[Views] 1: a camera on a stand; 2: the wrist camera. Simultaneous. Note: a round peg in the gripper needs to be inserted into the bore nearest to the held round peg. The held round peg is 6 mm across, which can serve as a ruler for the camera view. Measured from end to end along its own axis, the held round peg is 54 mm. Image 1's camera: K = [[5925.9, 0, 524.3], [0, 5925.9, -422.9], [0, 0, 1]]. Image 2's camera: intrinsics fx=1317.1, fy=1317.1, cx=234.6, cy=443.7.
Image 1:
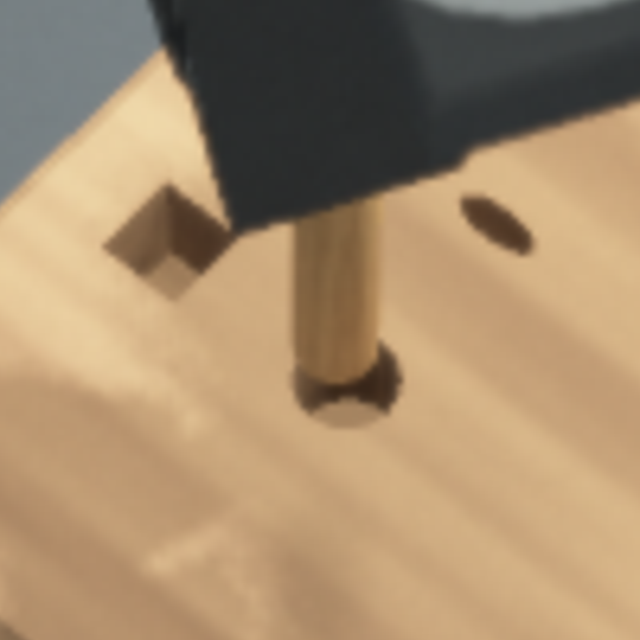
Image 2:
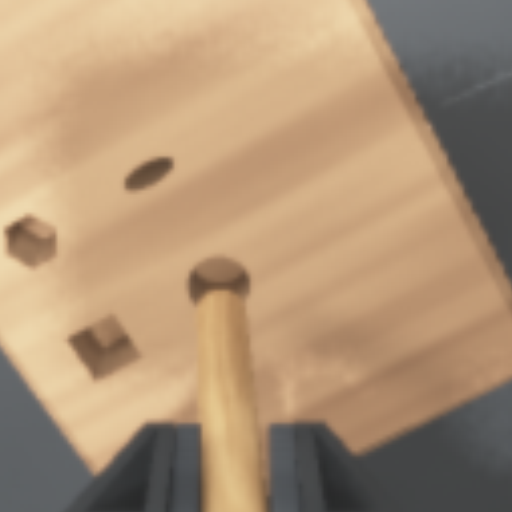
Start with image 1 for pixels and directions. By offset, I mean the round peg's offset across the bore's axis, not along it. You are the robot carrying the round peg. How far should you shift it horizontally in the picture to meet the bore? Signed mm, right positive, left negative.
+1 mm
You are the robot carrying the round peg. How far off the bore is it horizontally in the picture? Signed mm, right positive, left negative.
-1 mm
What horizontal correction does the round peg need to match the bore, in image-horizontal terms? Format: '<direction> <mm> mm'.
right 1 mm
